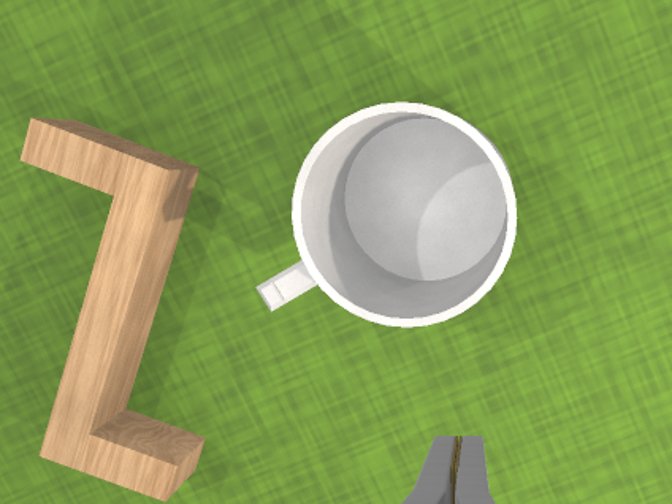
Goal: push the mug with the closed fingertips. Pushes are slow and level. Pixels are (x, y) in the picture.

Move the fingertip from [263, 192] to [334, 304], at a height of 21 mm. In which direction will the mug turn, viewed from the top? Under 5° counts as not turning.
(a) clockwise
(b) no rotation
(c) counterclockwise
c
